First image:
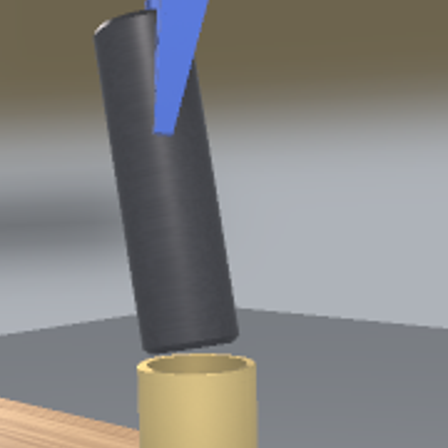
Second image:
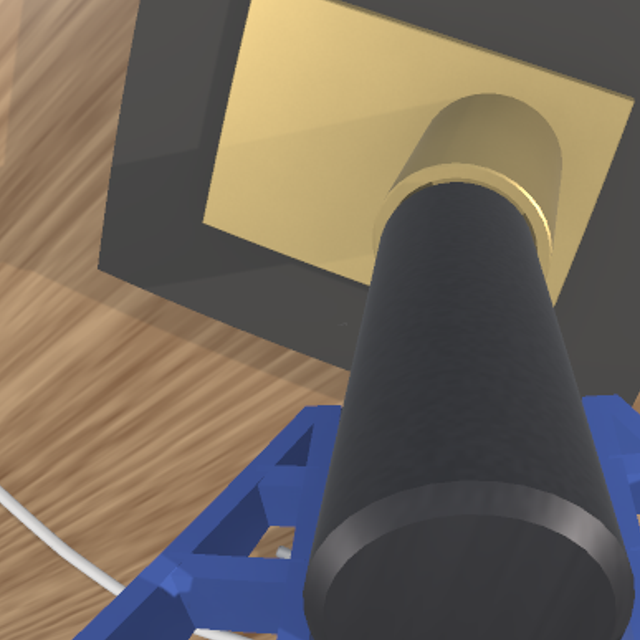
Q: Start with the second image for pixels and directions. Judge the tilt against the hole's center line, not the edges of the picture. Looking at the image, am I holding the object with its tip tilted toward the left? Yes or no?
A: Yes
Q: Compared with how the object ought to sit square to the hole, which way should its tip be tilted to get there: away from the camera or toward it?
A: Toward it
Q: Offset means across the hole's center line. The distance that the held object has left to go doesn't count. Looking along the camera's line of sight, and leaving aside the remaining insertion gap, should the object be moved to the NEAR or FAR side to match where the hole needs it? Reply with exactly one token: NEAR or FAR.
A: FAR
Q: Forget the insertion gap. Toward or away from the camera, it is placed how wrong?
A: Too much toward the camera
